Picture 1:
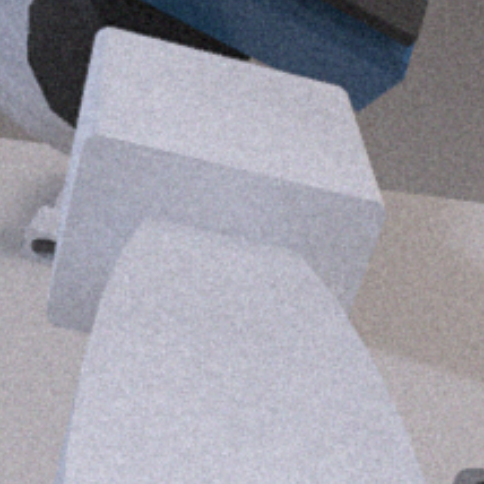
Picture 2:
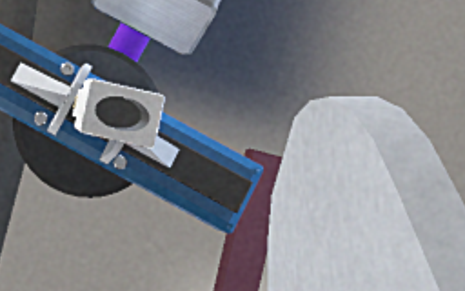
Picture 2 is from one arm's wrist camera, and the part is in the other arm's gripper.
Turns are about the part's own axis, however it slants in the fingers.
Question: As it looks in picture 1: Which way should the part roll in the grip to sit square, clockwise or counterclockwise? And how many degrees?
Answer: Counterclockwise, 16 degrees

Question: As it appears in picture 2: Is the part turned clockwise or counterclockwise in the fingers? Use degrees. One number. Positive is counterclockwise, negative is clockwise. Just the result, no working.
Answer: 16
